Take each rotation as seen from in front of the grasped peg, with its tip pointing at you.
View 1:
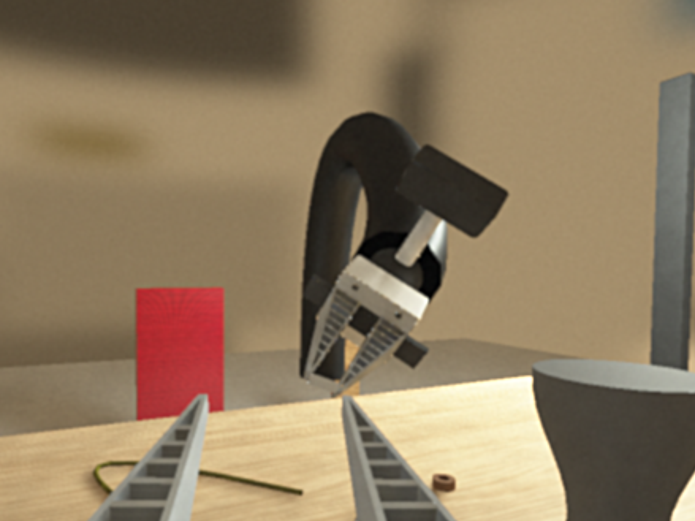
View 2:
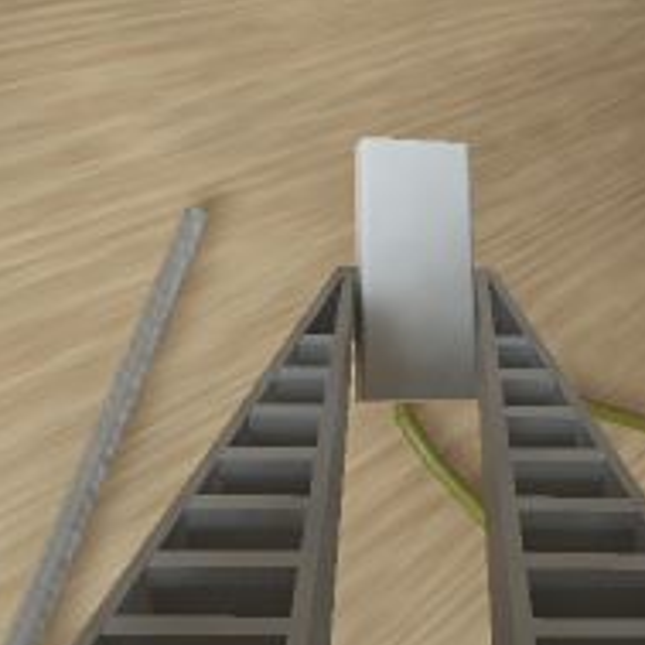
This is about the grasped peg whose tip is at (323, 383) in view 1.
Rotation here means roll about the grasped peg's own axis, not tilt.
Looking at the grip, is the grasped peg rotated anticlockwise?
Yes
